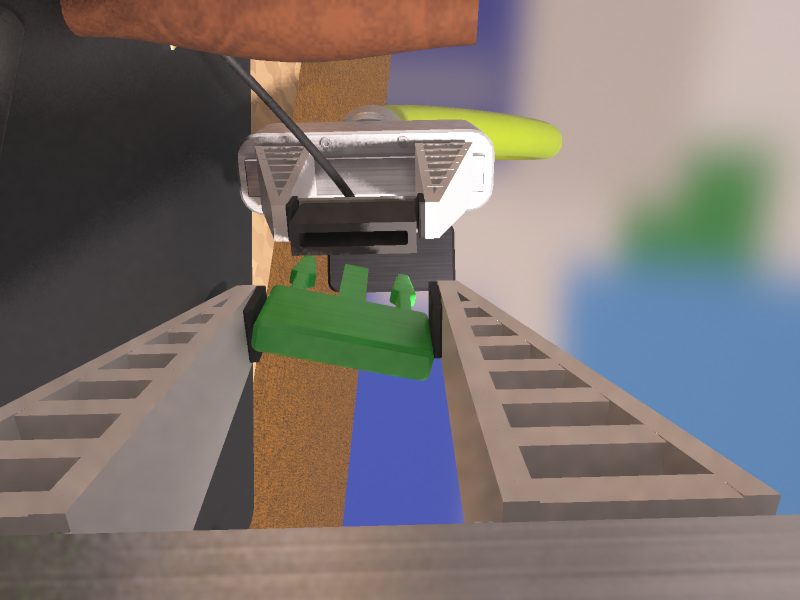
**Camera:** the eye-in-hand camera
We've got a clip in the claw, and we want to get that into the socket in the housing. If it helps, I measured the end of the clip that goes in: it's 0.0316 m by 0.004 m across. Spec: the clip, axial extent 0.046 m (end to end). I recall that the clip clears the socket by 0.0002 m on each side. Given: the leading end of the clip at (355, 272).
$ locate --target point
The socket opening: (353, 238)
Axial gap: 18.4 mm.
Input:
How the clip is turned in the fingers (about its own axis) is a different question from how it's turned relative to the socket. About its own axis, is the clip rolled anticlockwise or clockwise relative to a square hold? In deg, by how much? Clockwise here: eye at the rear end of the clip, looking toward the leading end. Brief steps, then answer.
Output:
Across its leading end, its midline runs from (302, 261) to (407, 282)
Square in the fingers, that would run from (302, 273) to (408, 271)
So it's rolled about 13° clockwise
=> Clockwise, 13°
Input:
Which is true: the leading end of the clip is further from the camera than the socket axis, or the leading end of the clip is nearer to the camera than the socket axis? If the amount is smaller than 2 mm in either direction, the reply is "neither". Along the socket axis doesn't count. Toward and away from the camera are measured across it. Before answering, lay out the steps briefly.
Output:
Leading end at (355, 272), socket at (353, 238)
Gap along the axis ≈ 18.4 mm
Pushed straight in, it lands at (358, 251)
Its miss has a component of 11.2 px further from the camera
Scale that way ≈ 3.24 px/mm
Offset = 11.2 / 3.24 = 3.5 mm
=> Further
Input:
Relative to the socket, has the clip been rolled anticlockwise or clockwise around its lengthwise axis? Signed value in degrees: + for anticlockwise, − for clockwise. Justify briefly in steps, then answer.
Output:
Across its leading end, its midline runs from (302, 261) to (407, 282)
Matched to the socket, that would run from (302, 273) to (408, 271)
So it's rolled about 13° clockwise
=> -13
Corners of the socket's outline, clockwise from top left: (298, 232), (407, 230), (408, 244), (299, 247)
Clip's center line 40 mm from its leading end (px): (345, 338)
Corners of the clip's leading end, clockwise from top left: (304, 254), (409, 275), (405, 289), (301, 268)
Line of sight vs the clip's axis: 20°
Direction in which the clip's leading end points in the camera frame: [-0.02, -0.38, 0.92]
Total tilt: 0°
